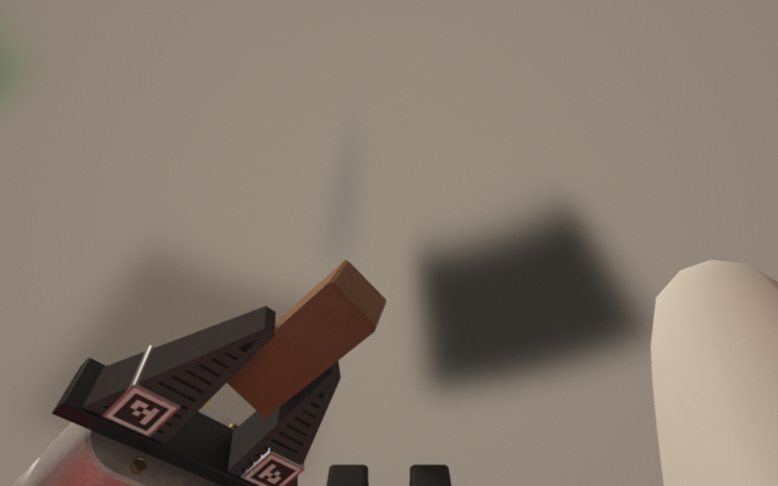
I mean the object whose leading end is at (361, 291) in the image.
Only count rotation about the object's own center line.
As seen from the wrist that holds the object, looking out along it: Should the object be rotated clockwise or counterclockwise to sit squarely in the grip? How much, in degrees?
Clockwise, 20°
